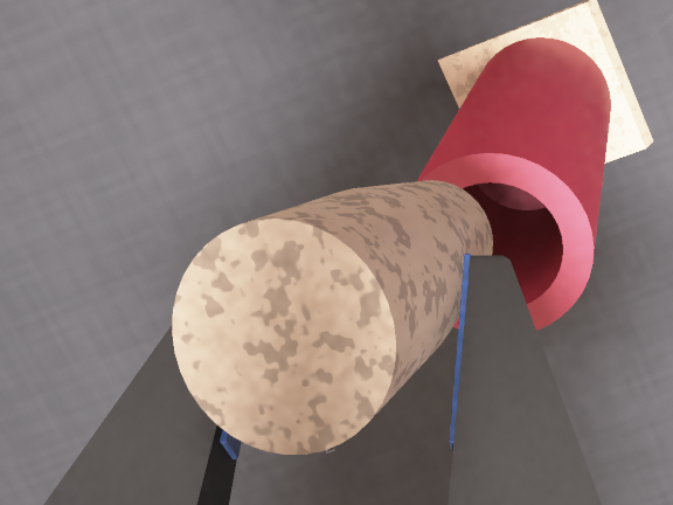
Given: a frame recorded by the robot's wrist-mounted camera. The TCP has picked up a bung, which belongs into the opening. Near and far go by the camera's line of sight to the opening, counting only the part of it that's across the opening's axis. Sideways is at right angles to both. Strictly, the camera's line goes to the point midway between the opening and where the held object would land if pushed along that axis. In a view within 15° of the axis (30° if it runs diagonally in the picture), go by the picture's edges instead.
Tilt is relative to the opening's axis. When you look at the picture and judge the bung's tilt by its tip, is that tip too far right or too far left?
The tip is too far right.
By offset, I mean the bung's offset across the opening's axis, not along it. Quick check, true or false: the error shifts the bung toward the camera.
True
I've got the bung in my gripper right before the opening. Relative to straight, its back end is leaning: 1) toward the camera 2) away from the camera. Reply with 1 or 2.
1
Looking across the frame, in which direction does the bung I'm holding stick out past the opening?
To the left.
